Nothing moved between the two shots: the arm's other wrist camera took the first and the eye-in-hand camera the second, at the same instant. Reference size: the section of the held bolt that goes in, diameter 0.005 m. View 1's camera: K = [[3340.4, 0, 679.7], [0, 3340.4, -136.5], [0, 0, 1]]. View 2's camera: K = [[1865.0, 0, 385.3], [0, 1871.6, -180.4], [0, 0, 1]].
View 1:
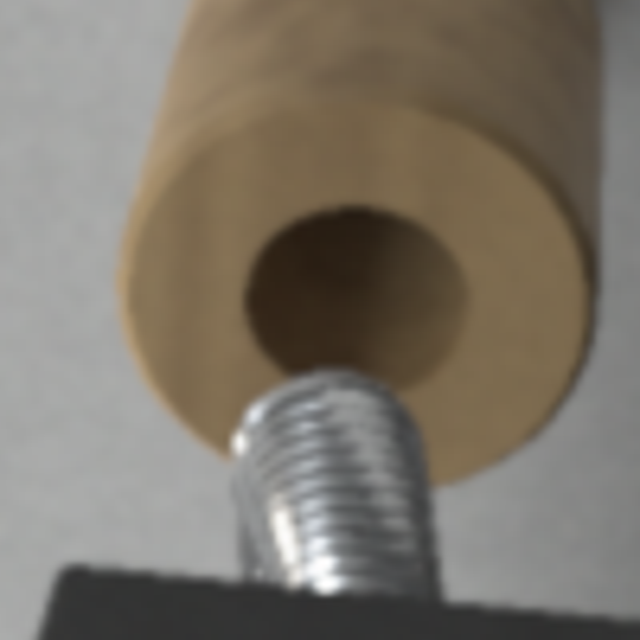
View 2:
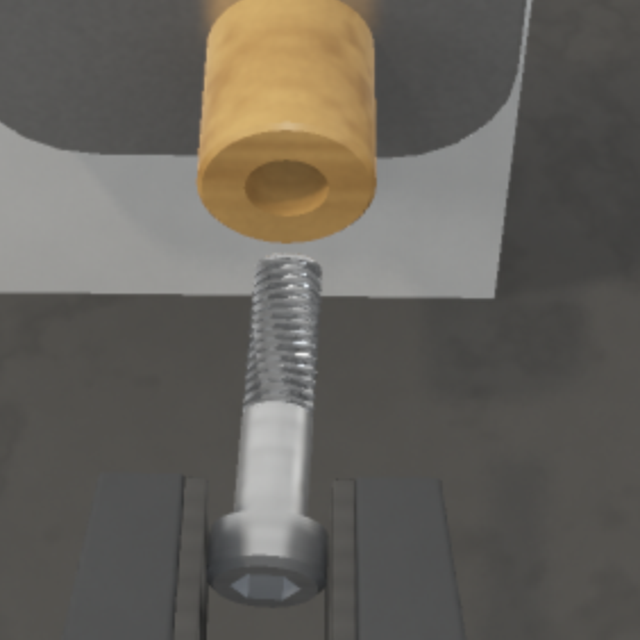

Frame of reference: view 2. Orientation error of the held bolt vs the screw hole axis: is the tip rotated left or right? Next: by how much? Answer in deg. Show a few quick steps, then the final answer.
Tip at [288, 269]
20 mm back along its center line: [268, 546]
If it were straight, that would be at [281, 524]
The difference has a component of 13.0 px left
At about 15.65 px/mm, that's 13.0 / 15.65 = 0.8 mm
Its back end leans asin(0.8 / 20) = 2° that way, so its tip points right
Answer: right, 2°
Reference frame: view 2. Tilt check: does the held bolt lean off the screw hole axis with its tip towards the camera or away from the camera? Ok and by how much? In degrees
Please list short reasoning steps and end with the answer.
If it were straight, the held bolt would be seen about 52° from end-on
It's seen about 60° from end-on
Its back end leans 60 - 52 = 8° away from the camera, so its tip points towards the camera
Answer: towards, 8°
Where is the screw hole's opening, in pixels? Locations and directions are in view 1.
[357, 304]
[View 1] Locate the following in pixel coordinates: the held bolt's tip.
[328, 447]
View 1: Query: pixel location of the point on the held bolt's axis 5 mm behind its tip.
[340, 571]
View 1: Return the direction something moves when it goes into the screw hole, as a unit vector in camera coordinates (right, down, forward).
[-0.01, -0.40, 0.91]
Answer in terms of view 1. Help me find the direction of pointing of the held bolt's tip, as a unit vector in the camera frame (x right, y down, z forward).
[-0.15, -0.45, 0.88]
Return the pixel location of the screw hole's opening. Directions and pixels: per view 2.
[286, 188]
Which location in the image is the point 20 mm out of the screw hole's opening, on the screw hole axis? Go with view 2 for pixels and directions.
[279, 420]
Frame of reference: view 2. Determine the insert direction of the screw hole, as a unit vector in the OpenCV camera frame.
[-0.02, -0.62, 0.79]
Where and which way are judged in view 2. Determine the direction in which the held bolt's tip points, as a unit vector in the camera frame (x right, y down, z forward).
[0.03, -0.73, 0.69]
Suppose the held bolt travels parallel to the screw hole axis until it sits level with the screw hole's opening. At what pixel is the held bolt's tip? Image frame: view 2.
[291, 186]
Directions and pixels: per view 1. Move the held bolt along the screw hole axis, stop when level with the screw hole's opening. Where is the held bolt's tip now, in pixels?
[352, 293]
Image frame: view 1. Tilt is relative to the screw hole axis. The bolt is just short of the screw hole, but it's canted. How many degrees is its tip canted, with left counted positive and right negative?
+9°
